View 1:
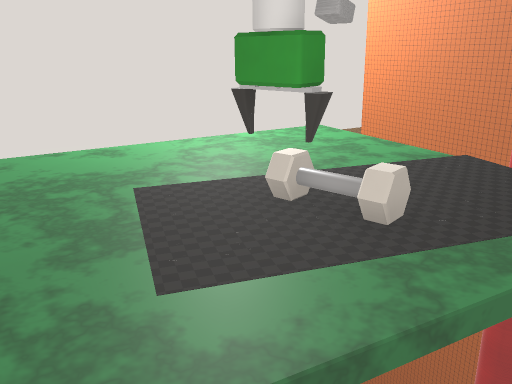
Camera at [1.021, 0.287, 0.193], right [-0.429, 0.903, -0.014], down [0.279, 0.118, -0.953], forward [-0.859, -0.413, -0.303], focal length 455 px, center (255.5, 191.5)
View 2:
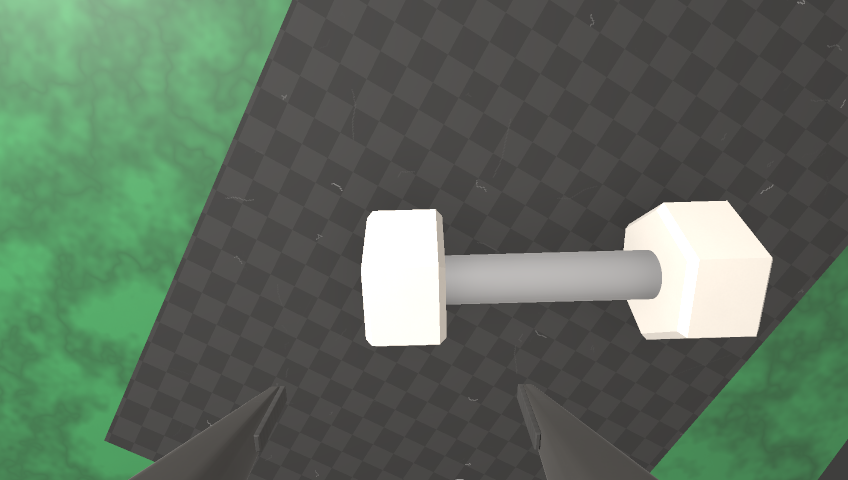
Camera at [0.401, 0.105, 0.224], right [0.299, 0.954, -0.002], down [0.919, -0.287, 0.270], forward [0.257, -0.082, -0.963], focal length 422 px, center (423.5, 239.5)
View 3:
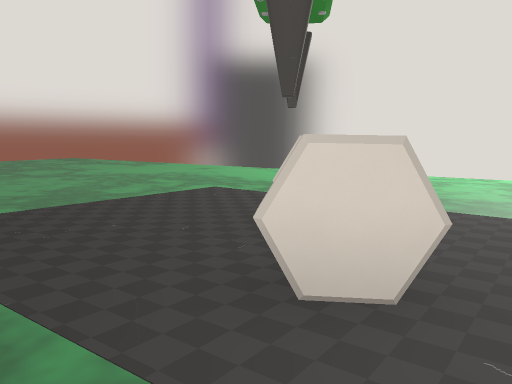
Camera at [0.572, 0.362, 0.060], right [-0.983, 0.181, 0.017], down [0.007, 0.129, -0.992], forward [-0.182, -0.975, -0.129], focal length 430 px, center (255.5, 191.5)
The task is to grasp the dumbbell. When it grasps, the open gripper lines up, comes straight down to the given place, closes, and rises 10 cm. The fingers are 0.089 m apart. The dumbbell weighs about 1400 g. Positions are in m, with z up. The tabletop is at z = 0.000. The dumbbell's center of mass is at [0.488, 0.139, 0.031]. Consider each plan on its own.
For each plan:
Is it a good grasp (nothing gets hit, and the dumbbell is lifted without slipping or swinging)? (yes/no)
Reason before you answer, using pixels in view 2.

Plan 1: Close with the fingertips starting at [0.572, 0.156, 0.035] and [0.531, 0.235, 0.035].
Open fingertips: [614, 414] and [759, 304]
Their height above the table: 0.035 m
Way in: clear.
The fingers overlap it by 0.003 m from their tips.
They only catch its edge, so the first finger pushes it aside.
Answer: no

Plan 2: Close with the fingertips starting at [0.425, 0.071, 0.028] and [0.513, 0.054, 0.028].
Open fingertips: [371, 195] and [395, 361]
Their height above the table: 0.028 m
Way in: clear.
The fingers overlap it by 0.034 m from their tips.
Width at the pads: 0.070 m
Once gripped, the pads press on it head-on.
Weight: about 1400 g
Center of mass: [545, 277], 0.080 m horizontally from the middle of where it's gripped
That's more twist than the pads can resist.
Answer: no

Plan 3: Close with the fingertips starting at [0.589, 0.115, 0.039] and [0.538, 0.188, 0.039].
Open fingertips: [546, 462] and [668, 345]
Their height above the table: 0.039 m
Way in: a finger hits the dumbbell at [677, 338].
Answer: no
